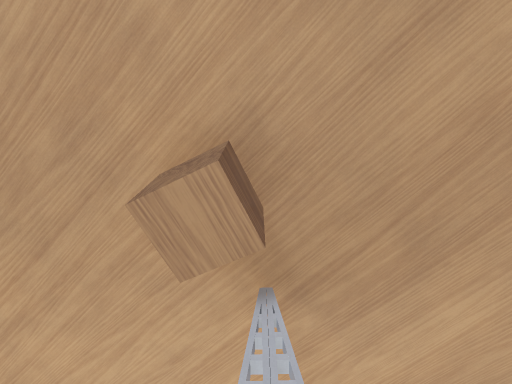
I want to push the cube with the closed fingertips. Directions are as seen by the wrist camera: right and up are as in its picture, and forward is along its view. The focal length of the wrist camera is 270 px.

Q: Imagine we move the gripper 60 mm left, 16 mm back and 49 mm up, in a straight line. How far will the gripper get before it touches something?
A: About 49 mm
